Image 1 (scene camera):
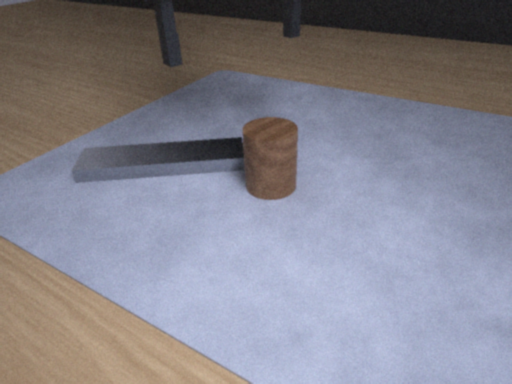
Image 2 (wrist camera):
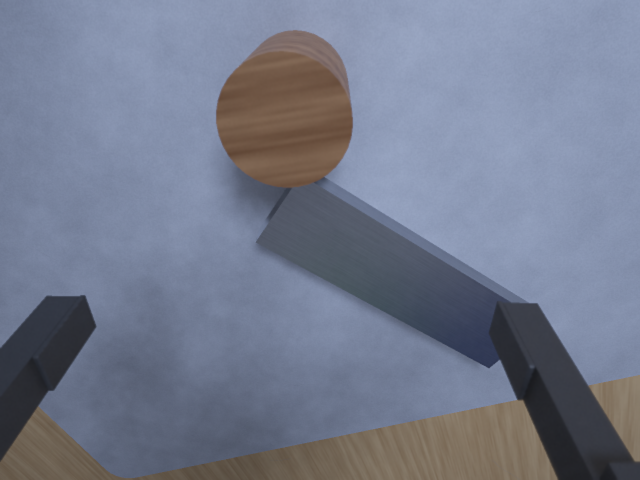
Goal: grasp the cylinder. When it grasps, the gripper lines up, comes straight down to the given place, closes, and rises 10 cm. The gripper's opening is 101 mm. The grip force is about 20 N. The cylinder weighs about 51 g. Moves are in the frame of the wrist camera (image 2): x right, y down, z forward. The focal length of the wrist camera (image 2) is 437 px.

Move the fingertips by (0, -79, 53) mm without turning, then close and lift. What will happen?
It's held firmly, and lifts cleanly.

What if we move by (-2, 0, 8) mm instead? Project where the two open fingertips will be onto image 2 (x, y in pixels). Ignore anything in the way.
(99, 305) and (471, 311)

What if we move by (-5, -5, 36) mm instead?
(132, 277) and (434, 281)
